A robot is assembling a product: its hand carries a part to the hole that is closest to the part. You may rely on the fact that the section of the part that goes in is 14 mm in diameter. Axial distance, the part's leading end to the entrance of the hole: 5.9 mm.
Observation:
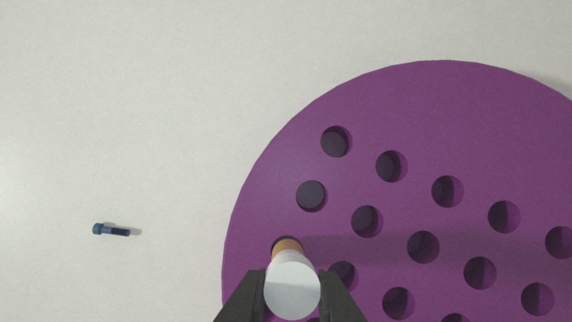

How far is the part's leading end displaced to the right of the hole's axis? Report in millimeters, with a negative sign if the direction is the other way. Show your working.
Tip at [287, 254], hole at [286, 251]
Gap along the axis ≈ 5.9 mm
Pushed straight in, it lands at [287, 251]
Its miss has a component of 1.0 px to the right
Scale that way ≈ 2.15 px/mm
Offset = 1.0 / 2.15 = 0.5 mm
So: 0.5
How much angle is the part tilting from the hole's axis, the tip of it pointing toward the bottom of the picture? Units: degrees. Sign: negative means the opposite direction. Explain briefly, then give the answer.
Tip at [287, 254]
50 mm back along its center line: [291, 284]
If it were straight, that would be at [285, 288]
The difference has a component of 4.1 px toward the top of the picture
At about 3.24 px/mm, that's 4.1 / 3.24 = 1.3 mm
Its back end leans asin(1.3 / 50) = 1° that way, so its tip points toward the bottom of the picture
So: 1
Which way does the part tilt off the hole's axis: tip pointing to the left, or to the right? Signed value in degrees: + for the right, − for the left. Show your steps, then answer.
Tip at [287, 254]
50 mm back along its center line: [291, 284]
If it were straight, that would be at [285, 288]
The difference has a component of 6.1 px to the right
At about 3.19 px/mm, that's 6.1 / 3.19 = 1.9 mm
Its back end leans asin(1.9 / 50) = 2° that way, so its tip points to the left
So: -2
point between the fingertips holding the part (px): [291, 283]
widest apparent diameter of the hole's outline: 33 px
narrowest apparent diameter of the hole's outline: 32 px
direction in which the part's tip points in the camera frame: [-0.02, 0.07, 1.00]
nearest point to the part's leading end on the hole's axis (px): [286, 254]
